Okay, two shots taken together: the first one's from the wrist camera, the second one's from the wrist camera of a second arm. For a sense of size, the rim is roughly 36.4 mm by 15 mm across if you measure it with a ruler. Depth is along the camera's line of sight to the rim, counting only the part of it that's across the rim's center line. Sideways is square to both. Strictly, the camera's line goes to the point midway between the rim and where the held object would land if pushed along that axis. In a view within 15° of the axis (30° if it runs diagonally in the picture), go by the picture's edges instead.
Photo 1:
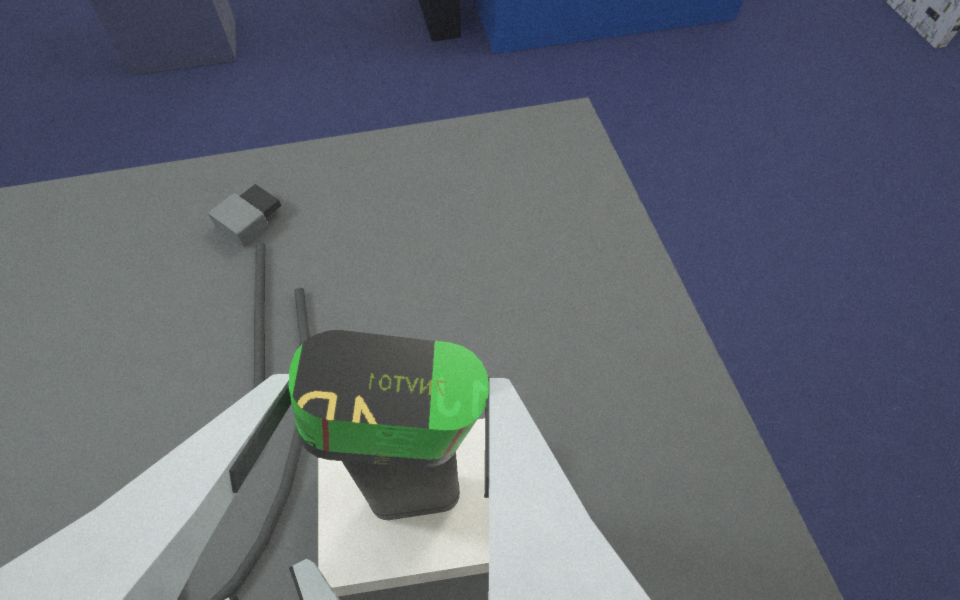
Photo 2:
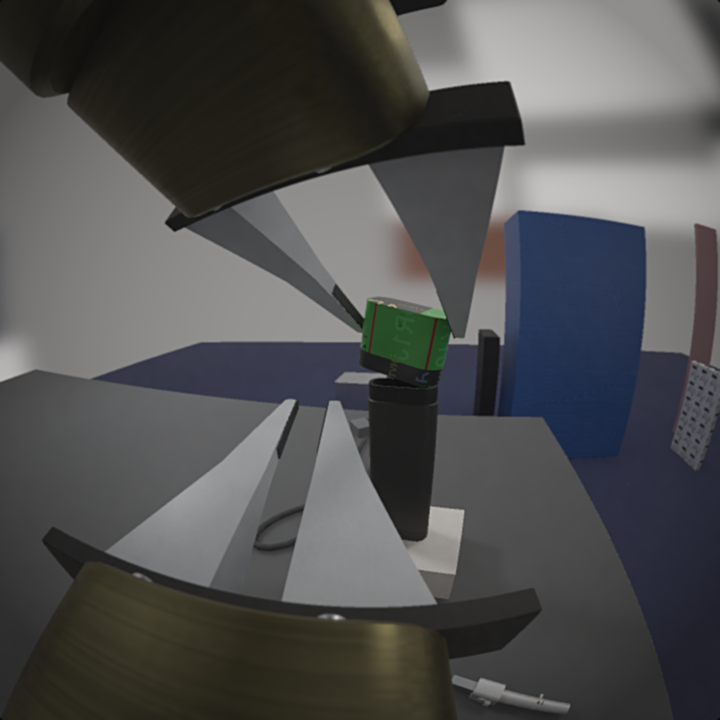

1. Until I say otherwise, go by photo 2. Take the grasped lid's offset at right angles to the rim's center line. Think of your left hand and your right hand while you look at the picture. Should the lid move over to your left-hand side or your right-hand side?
It should move over to the right-hand side.

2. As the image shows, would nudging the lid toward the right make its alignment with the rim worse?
No

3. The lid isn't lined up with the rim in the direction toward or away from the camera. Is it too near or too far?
Too near

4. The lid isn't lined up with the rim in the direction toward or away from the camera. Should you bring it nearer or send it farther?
Farther

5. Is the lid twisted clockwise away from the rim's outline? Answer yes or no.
Yes

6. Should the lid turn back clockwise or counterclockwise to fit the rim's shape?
counterclockwise

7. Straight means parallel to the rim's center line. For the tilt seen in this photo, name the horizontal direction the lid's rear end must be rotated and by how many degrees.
Left, 10°

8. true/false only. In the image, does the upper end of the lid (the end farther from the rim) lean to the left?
false

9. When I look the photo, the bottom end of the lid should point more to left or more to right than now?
right

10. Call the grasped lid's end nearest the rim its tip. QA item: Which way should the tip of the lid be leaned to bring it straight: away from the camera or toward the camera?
The tip should be leaned 7° toward the camera.

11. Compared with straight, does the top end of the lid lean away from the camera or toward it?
toward

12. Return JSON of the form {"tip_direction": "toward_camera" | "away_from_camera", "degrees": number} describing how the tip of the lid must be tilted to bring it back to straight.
{"tip_direction": "toward_camera", "degrees": 7}
